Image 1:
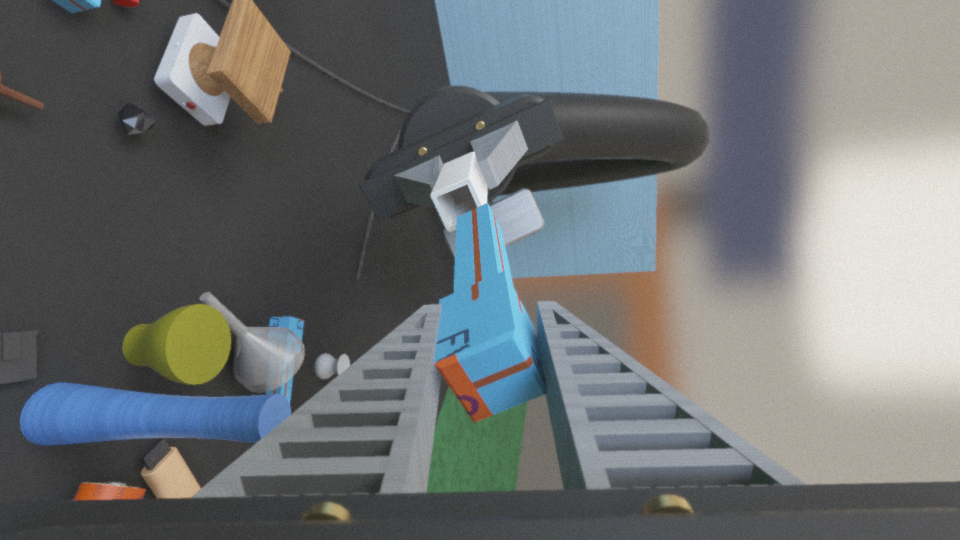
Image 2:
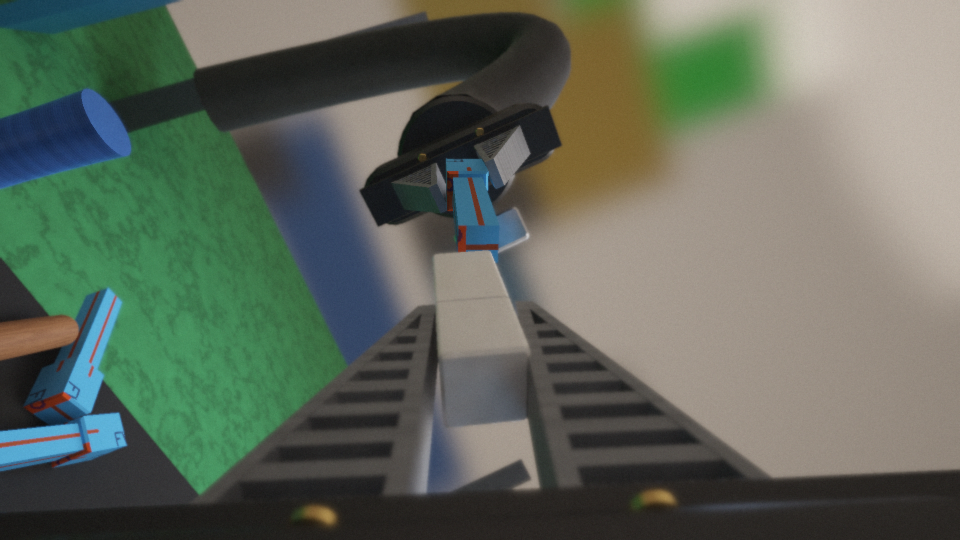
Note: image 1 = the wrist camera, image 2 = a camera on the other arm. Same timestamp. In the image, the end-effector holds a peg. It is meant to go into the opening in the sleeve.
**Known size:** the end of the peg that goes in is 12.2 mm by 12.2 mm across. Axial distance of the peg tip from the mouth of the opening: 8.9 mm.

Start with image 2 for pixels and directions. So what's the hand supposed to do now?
Swing the peg's rear end 3° to the left and 3° away from the viewer, pivoting on its tip. Roll it 3° clockwise, as seen from its rear end. Move the peg 7.0 mm to the left and 5.7 mm away from the viewer. Then push it straight in.
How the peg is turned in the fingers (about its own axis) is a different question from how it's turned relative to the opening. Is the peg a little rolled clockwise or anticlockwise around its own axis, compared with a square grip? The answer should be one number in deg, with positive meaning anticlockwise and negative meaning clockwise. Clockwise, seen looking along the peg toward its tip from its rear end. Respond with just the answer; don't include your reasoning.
24
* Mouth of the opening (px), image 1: x=458, y=205
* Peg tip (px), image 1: x=479, y=224
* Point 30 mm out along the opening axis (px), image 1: x=452, y=233
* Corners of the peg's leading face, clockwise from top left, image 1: x=456, y=217, x=487, y=202, x=502, y=231, x=471, y=245
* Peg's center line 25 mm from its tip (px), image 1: x=482, y=253
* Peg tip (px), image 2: x=478, y=244
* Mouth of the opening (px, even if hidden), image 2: x=463, y=278
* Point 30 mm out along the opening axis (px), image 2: x=456, y=245
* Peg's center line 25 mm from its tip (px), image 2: x=472, y=218
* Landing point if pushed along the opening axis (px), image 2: x=481, y=254
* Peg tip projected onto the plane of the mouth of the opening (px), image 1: x=480, y=216
